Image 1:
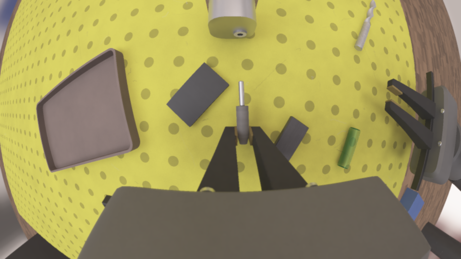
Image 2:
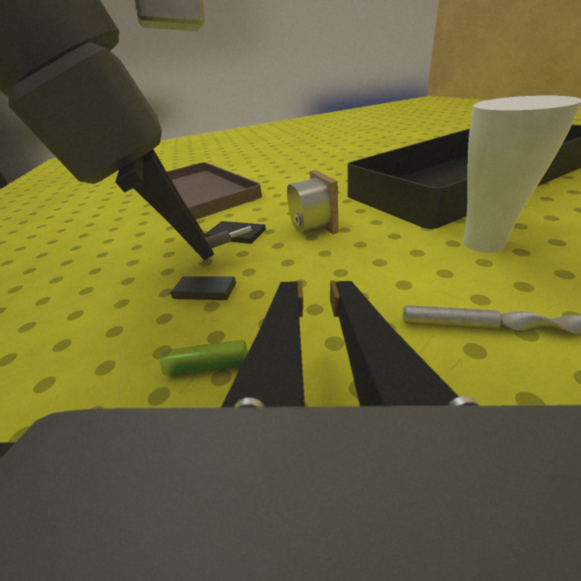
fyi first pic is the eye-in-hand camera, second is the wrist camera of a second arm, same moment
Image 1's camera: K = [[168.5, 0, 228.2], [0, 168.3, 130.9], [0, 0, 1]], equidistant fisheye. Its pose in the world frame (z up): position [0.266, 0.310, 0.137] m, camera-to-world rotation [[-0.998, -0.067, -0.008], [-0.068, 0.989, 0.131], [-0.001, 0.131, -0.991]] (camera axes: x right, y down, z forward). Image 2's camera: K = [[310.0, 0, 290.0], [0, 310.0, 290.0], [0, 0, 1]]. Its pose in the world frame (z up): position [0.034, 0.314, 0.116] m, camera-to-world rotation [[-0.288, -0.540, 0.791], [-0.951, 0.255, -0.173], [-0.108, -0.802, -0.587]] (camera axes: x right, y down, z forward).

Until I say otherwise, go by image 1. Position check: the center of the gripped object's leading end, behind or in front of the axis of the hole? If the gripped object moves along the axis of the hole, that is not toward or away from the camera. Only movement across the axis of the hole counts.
In front
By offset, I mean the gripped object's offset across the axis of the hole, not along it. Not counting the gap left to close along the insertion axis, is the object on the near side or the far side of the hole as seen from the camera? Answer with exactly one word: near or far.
near
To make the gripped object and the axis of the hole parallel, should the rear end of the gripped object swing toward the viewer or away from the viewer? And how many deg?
Toward, 4 degrees
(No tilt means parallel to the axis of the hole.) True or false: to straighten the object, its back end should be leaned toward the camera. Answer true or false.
true
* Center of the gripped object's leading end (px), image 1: (241, 81)
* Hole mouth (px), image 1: (240, 34)
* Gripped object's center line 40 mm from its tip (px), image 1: (243, 135)
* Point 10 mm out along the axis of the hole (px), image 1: (240, 46)
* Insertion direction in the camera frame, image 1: [-0.01, -0.99, -0.13]
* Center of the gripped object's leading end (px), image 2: (251, 228)
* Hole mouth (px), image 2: (296, 219)
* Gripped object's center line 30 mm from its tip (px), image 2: (214, 241)
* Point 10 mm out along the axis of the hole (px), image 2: (285, 222)
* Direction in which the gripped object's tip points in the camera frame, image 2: [0.90, -0.37, 0.22]
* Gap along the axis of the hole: 3.8 cm
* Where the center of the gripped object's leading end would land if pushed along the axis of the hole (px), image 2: (296, 216)
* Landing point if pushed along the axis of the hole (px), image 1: (240, 33)
